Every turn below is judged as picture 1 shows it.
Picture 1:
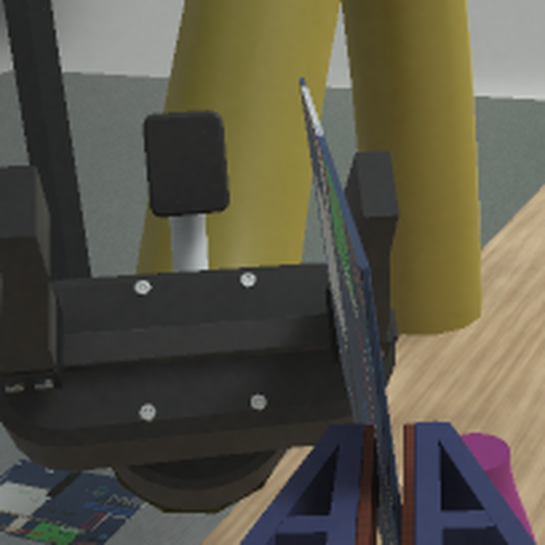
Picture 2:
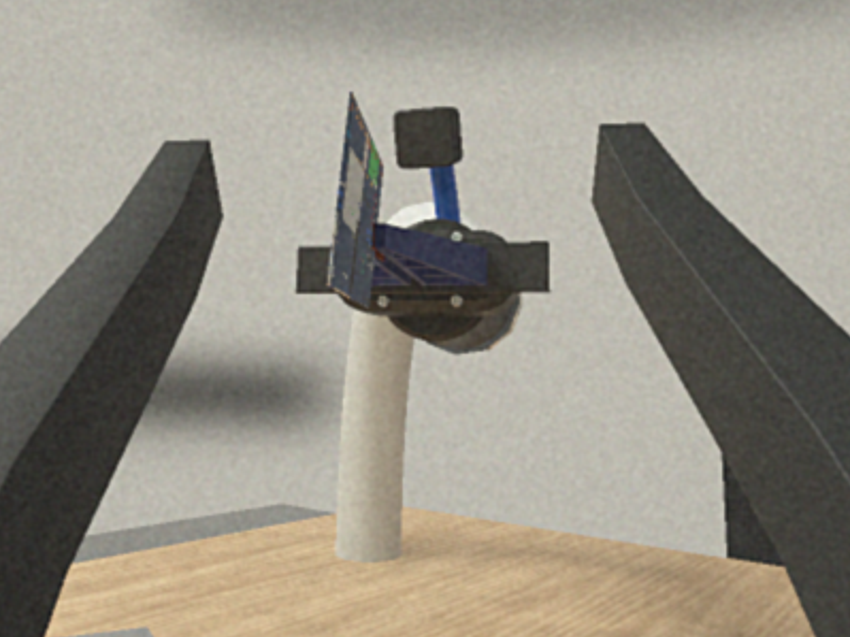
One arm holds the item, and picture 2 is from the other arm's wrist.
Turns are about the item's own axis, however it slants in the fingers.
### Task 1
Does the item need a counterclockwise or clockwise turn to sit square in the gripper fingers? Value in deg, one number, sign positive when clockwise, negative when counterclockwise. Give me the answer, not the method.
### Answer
5
